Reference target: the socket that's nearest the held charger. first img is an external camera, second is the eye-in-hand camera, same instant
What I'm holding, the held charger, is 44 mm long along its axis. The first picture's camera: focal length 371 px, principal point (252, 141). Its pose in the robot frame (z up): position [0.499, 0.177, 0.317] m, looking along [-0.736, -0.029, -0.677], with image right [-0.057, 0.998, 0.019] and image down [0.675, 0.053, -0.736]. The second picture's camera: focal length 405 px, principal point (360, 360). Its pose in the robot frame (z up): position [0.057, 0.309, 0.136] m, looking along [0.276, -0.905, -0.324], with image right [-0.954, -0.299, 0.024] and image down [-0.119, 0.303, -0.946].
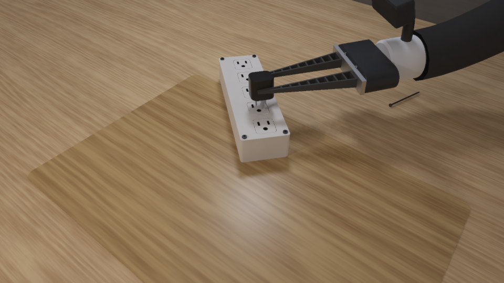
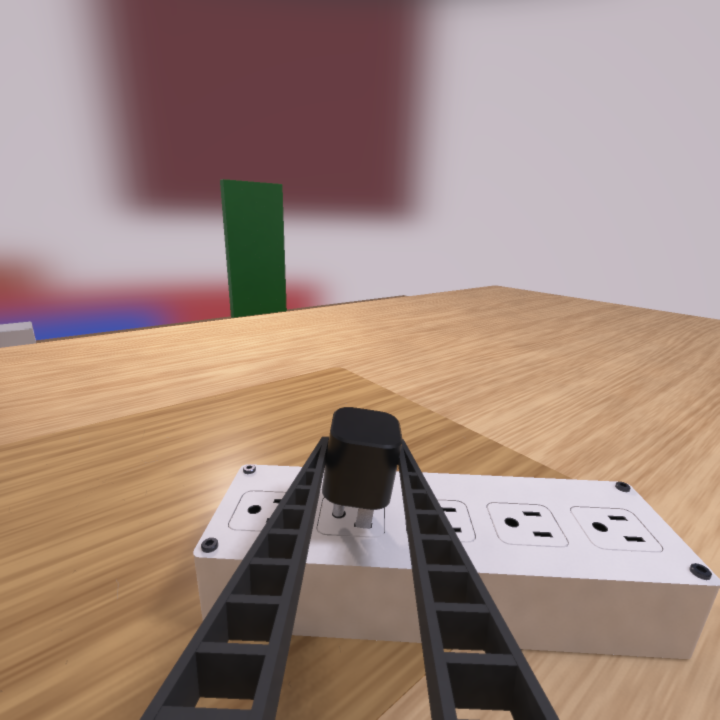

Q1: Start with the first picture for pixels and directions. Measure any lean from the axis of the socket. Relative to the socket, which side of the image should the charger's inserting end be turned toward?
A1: Left
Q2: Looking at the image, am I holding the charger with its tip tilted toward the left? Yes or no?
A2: No
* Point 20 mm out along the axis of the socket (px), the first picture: (258, 95)
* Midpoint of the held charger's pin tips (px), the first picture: (261, 105)
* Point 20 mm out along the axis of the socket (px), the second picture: (353, 475)
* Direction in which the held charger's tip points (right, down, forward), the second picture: [-0.15, 0.94, 0.31]
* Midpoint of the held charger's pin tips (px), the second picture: (351, 515)
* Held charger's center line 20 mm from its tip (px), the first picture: (261, 92)
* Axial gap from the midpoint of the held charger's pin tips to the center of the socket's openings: 3.1 mm
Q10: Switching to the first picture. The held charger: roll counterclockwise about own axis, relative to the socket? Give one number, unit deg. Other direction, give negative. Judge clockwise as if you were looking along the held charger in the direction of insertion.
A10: +1
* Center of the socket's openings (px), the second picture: (352, 514)
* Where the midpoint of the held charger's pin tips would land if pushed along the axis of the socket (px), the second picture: (351, 521)
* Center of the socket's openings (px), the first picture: (258, 107)
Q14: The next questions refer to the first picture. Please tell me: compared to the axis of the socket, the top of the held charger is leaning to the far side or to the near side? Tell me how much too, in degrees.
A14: 7 degrees to the far side
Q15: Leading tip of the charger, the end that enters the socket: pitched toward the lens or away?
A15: Toward the lens
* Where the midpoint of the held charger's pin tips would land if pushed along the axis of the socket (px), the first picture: (261, 107)
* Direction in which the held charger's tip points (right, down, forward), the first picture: [0.03, 0.81, 0.59]
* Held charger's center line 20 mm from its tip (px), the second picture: (358, 476)
